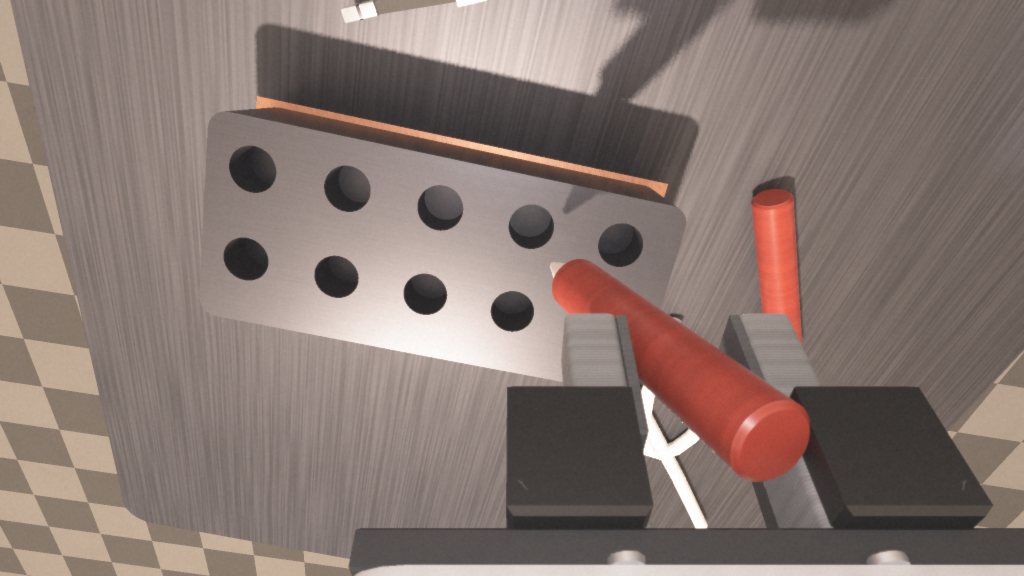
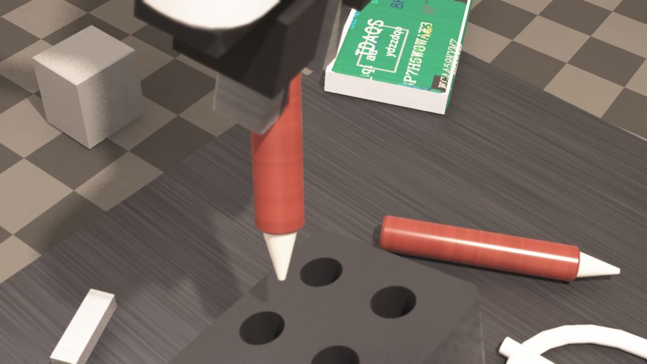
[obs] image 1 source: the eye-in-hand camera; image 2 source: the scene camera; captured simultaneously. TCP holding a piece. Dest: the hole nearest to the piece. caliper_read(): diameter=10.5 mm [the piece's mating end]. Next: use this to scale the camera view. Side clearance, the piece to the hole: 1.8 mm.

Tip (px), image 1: (553, 265)
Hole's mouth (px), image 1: (531, 226)
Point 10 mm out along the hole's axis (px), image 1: (532, 234)
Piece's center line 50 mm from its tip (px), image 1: (636, 333)
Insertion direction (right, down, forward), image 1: [0.00, -0.31, 0.95]
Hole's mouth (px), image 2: (261, 327)
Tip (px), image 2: (281, 278)
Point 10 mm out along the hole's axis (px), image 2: (254, 303)
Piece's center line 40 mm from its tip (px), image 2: (277, 147)
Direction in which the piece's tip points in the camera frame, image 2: [0.01, 0.94, 0.35]
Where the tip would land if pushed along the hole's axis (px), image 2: (292, 319)
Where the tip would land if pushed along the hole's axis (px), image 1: (549, 250)
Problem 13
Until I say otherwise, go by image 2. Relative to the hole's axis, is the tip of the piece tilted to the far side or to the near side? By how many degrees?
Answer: Near side, 12°
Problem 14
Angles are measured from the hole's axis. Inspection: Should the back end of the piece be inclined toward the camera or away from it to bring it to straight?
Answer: The back end should be inclined 12° toward the camera.
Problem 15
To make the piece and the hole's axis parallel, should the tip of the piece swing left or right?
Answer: Right
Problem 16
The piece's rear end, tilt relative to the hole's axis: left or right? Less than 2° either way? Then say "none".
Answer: Right
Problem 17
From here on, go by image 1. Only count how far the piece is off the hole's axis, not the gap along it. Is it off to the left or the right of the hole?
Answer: right
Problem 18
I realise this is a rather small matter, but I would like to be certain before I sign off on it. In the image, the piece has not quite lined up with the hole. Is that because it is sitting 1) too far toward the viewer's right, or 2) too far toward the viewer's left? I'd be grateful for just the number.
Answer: 1
